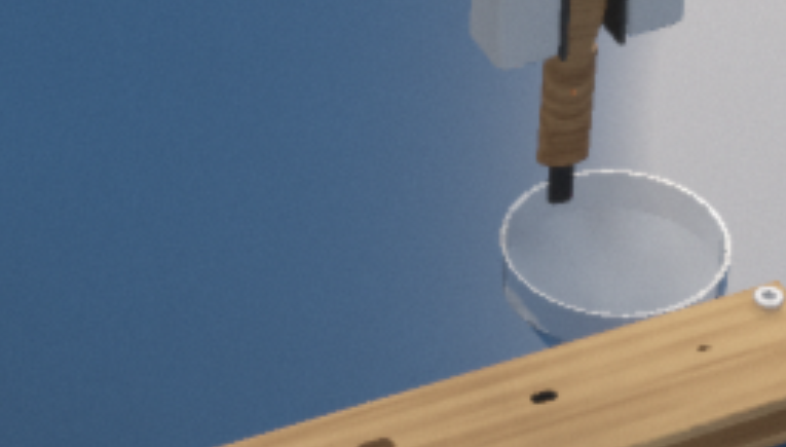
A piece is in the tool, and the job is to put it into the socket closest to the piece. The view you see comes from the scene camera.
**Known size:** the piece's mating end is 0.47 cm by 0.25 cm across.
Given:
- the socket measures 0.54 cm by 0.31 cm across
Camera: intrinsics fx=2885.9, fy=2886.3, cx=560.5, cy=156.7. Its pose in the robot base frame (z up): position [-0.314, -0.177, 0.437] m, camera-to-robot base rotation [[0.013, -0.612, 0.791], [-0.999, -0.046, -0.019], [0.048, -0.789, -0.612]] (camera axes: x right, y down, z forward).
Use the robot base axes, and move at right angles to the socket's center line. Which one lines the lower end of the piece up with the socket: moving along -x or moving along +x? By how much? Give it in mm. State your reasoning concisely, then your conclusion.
Move right ≈ -0.6 mm, along [-0.02, -1.00, 0.00]
Move farther from the camera ≈ -2.3 mm, along [1.00, -0.02, 0.00]
x: -0.6 × -0.02 + -2.3 × 1.0 = -2.3 mm
So: -x, 2.3 mm
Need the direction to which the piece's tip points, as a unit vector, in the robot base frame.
[-0.02, 0.01, -1.00]
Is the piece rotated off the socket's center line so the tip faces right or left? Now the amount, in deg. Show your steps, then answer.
Tip at [559, 199]
30 mm back along its center line: [570, 60]
If it were straight, that would be at [567, 62]
The difference has a component of 2.2 px right
At about 5.86 px/mm, that's 2.2 / 5.86 = 0.4 mm
Its rear end leans asin(0.4 / 30) = 1° that way, so its tip points left
So: left, 1°
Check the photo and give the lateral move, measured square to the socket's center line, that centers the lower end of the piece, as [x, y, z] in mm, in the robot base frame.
[-2.3, 0.7, 0.0]
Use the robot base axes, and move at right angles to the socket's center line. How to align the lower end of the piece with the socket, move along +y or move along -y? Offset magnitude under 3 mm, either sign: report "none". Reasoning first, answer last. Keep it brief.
Move right ≈ -0.6 mm, along [-0.02, -1.00, 0.00]
Move farther from the camera ≈ -2.3 mm, along [1.00, -0.02, 0.00]
y: -0.6 × -1.0 + -2.3 × -0.02 = 0.6 mm
So: none
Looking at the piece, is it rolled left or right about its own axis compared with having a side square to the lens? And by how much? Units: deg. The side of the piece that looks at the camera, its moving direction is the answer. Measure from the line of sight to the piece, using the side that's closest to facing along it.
Can't tell exactly from this view: probably between 15° right and 57° right. I'd look again from closer, or from another side.
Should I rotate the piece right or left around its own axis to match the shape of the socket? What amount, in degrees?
Hard to tell from this view: somewhere between 16° left and 25° right. I'd look again from closer, or from another side.
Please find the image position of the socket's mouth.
[543, 397]
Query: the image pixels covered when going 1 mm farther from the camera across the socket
3.6
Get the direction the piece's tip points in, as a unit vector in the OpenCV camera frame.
[-0.06, 0.80, 0.60]
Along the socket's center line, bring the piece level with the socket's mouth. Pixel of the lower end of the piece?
[547, 388]
